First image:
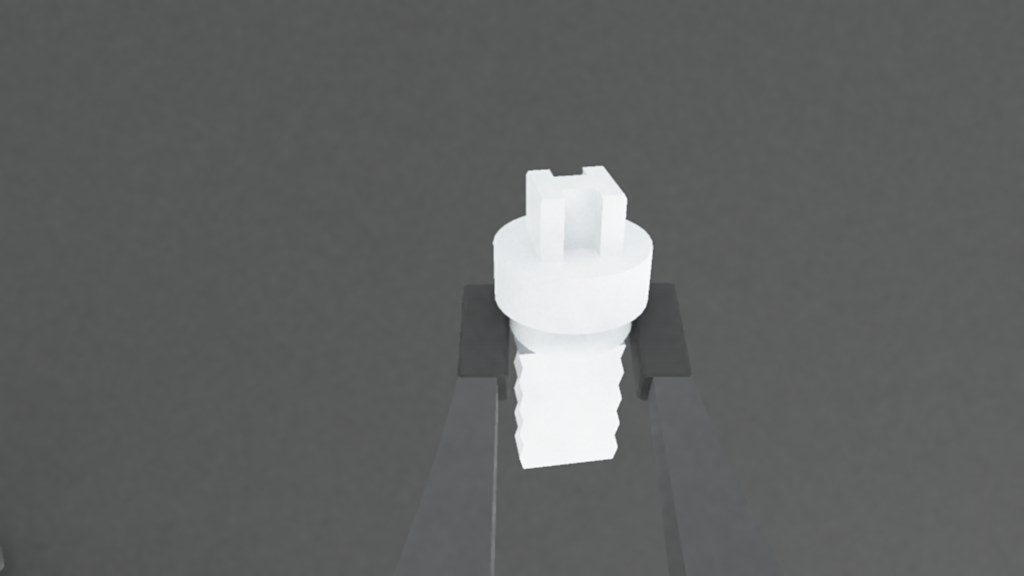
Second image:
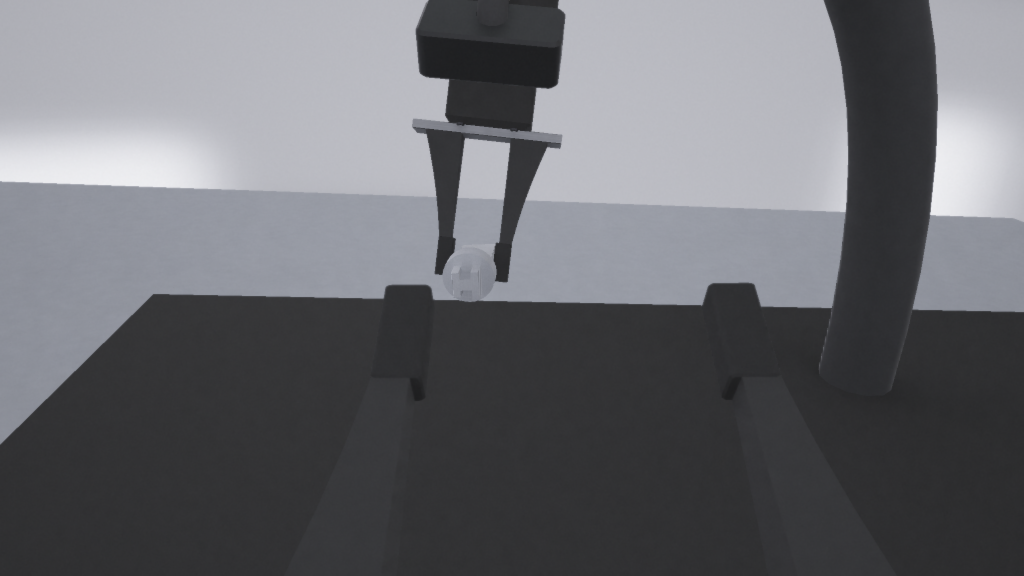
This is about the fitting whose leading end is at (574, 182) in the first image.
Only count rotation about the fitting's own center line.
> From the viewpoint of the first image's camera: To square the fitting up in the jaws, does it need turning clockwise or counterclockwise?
clockwise

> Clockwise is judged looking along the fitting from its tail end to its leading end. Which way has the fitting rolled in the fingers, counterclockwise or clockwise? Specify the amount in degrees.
clockwise, 9.2 degrees

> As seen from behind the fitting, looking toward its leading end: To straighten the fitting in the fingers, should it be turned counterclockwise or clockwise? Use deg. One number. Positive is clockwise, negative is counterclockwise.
-9.2
